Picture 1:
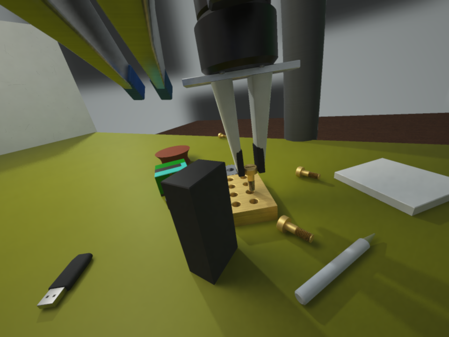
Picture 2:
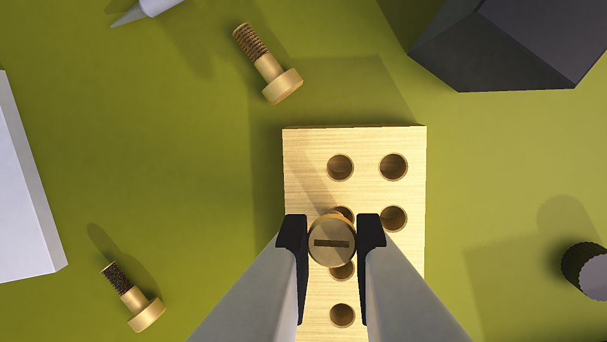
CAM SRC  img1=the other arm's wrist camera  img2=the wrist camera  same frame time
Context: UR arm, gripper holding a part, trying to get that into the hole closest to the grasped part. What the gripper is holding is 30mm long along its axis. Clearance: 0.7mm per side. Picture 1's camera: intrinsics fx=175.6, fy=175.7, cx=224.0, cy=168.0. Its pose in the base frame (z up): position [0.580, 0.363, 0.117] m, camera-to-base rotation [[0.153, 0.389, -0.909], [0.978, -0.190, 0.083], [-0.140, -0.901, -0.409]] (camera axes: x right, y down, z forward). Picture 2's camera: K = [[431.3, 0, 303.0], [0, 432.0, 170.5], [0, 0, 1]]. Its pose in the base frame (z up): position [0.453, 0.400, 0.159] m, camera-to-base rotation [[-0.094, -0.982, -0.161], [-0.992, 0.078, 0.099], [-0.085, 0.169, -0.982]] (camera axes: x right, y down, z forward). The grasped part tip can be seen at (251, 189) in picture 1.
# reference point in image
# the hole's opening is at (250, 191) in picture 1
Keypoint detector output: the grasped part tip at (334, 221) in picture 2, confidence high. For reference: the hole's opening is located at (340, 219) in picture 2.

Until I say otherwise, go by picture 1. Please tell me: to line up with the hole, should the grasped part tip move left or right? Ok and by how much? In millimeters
2.0 mm left
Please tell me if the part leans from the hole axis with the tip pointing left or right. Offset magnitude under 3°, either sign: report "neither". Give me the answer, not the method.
neither
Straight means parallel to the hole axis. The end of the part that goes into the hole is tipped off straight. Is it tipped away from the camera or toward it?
away
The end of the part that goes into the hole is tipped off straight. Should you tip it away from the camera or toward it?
toward
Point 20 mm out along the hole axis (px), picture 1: (248, 176)
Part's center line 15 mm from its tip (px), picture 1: (250, 178)
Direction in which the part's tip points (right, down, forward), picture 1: [0.12, 0.88, 0.47]
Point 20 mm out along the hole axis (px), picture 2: (340, 236)
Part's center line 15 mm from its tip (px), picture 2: (333, 231)
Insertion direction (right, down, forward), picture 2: [0.08, -0.17, 0.98]
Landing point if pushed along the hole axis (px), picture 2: (334, 219)
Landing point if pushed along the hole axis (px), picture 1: (251, 191)
